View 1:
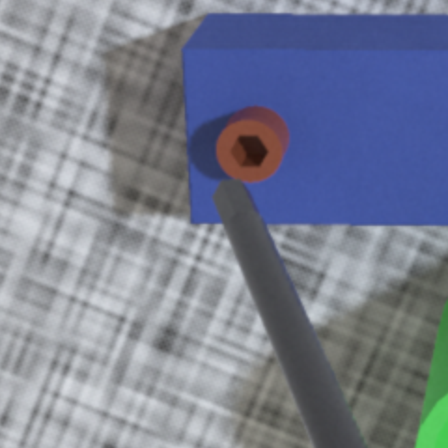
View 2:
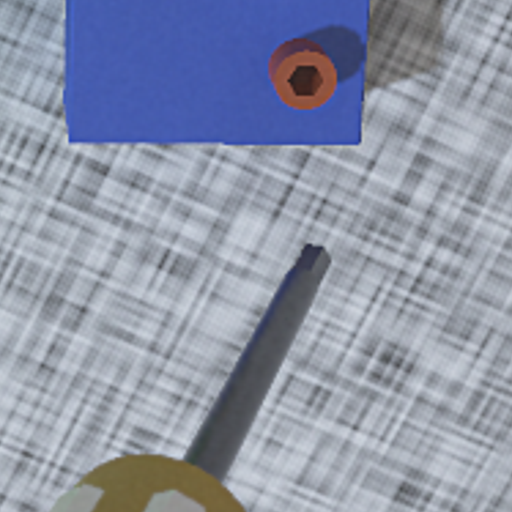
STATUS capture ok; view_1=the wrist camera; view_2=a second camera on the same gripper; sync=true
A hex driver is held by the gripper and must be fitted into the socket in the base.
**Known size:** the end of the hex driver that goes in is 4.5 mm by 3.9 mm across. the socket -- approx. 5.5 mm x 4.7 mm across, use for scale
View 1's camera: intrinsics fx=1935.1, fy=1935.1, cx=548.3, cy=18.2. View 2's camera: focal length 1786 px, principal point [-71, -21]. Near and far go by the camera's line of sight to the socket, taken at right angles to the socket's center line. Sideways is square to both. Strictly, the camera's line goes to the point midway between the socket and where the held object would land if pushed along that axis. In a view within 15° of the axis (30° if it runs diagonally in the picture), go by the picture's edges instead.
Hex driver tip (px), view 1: [230, 194]
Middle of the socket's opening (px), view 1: [249, 151]
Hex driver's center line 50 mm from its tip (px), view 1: [320, 402]
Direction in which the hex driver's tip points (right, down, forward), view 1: [-0.32, -0.31, 0.89]
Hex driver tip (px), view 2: [314, 258]
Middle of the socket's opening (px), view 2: [305, 80]
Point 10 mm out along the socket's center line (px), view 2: [317, 102]
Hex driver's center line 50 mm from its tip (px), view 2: [230, 418]
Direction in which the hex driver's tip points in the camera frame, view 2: [0.37, -0.19, 0.91]
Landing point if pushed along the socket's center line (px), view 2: [263, 141]
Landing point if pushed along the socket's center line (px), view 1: [287, 85]
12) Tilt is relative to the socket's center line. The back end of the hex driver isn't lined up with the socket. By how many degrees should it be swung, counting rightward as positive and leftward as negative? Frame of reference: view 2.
+16°
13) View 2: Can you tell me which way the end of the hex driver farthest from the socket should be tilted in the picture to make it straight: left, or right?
Right
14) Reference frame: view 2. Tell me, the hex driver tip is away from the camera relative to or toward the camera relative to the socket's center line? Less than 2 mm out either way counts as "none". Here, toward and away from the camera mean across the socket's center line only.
Away
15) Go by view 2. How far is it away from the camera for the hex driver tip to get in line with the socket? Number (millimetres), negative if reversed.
-6.1
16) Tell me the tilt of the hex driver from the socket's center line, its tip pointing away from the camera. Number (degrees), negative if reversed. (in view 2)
13
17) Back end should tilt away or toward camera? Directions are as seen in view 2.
away
